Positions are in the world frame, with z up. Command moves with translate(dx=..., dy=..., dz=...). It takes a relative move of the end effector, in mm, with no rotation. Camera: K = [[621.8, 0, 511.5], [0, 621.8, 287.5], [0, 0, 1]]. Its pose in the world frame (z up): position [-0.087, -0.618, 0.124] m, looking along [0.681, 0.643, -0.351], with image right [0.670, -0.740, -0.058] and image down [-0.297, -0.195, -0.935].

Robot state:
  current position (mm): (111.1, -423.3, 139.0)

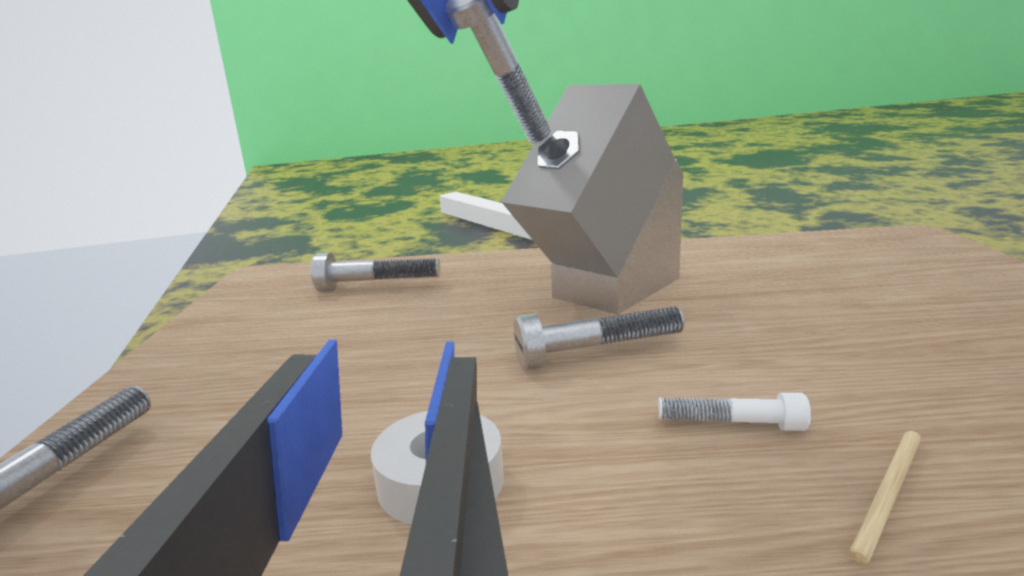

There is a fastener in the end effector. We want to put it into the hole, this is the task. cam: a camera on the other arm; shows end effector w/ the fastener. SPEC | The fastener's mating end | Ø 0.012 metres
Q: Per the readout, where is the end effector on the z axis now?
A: 139.0

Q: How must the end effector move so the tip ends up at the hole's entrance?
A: translate(dx=-1.5, dy=-11.0, dz=-4.8)

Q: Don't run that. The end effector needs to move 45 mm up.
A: translate(dx=0.0, dy=0.0, dz=45.0)
